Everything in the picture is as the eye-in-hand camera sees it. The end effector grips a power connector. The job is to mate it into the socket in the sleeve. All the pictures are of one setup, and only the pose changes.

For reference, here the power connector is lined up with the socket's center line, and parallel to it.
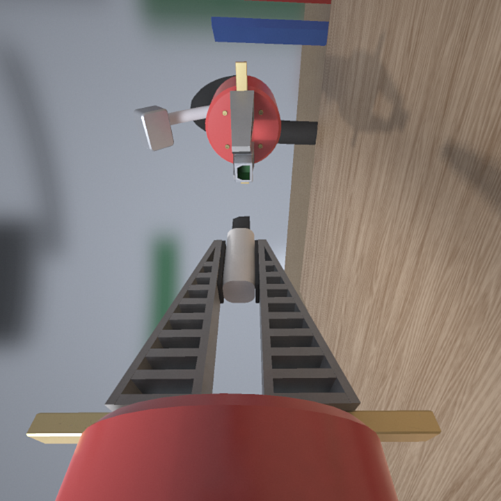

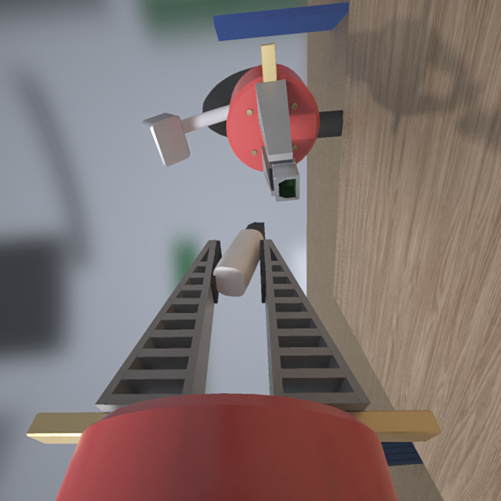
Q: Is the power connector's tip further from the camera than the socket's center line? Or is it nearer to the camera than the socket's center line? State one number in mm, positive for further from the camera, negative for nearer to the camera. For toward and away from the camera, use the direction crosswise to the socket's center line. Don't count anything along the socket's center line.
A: +18.0
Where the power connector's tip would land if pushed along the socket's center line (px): [256, 218]
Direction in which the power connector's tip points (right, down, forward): [0.26, -0.51, 0.82]
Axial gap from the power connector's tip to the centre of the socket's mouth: 13.3 mm

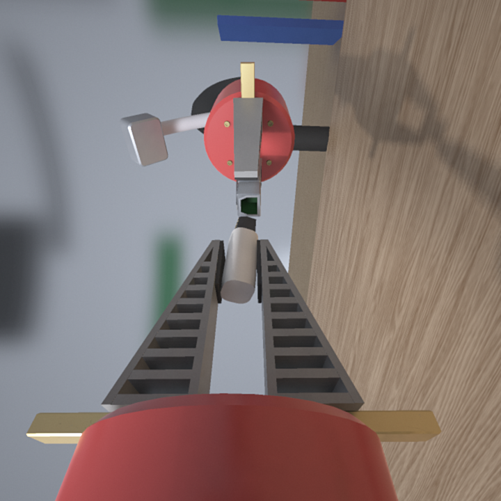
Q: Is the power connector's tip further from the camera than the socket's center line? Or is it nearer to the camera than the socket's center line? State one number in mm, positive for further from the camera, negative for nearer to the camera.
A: +6.5
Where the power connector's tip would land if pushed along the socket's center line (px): [245, 214]
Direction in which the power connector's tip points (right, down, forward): [0.05, -0.68, 0.73]
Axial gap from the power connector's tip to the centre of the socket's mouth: 9.8 mm

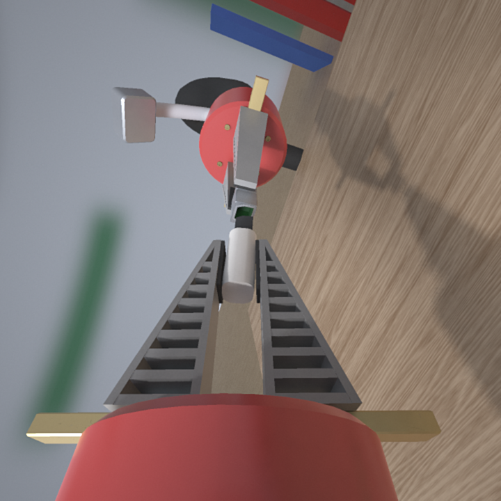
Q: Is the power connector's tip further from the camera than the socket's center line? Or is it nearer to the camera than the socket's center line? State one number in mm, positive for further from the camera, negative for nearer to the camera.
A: -2.0
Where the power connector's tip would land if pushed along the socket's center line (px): [244, 211]
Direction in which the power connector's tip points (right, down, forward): [0.04, -0.69, 0.72]
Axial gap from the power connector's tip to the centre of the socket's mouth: 12.5 mm

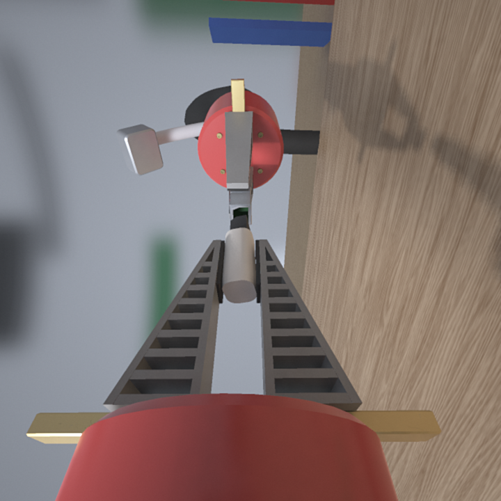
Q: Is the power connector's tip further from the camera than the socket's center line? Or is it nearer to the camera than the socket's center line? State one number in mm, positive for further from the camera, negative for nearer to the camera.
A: -4.9
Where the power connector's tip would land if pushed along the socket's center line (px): [240, 209]
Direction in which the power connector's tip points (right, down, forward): [-0.02, -0.68, 0.73]
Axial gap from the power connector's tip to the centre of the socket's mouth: 16.2 mm

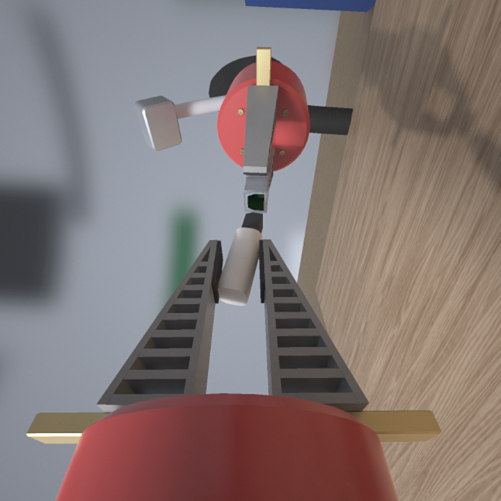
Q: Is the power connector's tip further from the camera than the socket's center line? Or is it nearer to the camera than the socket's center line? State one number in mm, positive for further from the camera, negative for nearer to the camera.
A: +2.5
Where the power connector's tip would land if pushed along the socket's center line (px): [256, 205]
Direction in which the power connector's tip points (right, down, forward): [0.22, -0.79, 0.58]
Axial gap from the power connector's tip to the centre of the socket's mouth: 13.0 mm

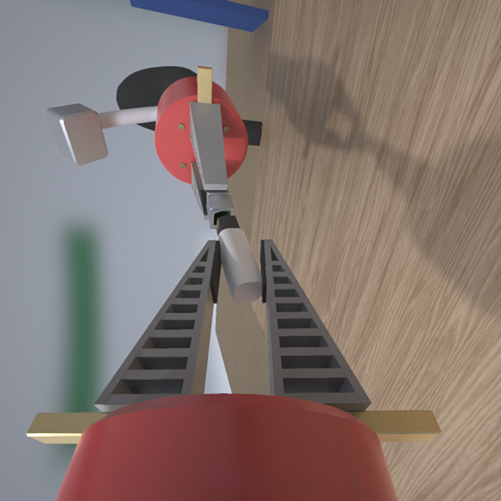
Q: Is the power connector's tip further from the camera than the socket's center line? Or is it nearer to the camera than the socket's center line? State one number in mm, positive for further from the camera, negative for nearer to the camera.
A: -3.5
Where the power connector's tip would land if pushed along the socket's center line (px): [222, 214]
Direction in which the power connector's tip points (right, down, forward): [-0.28, -0.70, 0.66]
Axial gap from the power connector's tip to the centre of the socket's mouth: 8.7 mm
